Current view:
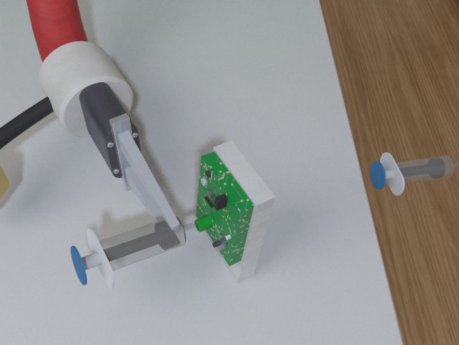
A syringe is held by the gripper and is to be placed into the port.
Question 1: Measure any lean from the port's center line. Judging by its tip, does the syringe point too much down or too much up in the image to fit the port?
down

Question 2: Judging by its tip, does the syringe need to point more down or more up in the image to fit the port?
up

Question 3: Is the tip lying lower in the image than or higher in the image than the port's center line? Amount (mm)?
1.9 mm higher

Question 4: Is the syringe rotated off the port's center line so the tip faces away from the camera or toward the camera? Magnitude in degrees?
6° away

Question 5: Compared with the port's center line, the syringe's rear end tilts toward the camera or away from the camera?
Toward

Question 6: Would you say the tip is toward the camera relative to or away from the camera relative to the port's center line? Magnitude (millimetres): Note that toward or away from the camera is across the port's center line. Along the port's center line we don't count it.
Hard to tell from this view: somewhere between 10.0 mm toward and 1.0 mm away. A closer look or another angle would help.
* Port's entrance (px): (197, 226)
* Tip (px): (193, 225)
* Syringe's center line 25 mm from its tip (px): (163, 235)
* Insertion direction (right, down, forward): [0.85, -0.34, 0.40]
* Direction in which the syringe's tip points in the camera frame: [0.84, -0.26, 0.48]
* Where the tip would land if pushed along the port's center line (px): (197, 223)
